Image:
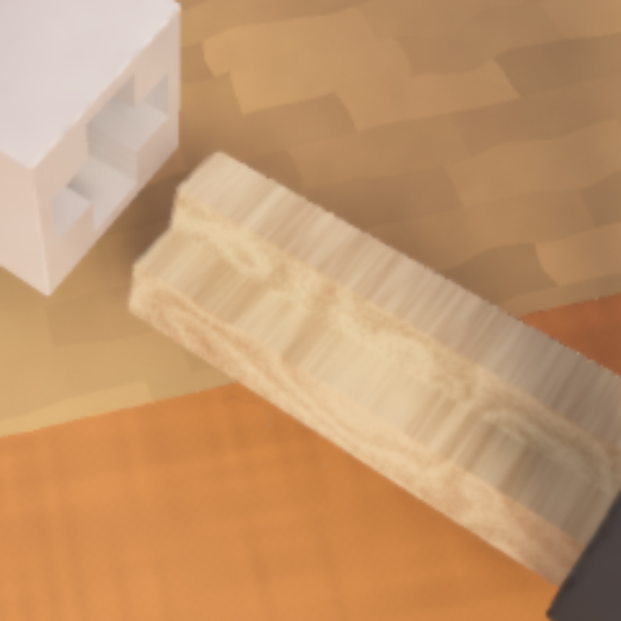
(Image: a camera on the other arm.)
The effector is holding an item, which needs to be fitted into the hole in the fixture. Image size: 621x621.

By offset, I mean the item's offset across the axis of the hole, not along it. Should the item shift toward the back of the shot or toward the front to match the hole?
Toward the front
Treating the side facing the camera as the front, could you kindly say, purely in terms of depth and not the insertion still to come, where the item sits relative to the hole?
Behind it
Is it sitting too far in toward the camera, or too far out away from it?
Too far out away from it
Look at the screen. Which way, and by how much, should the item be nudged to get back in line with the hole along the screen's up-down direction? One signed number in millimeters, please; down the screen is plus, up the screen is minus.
-5 mm
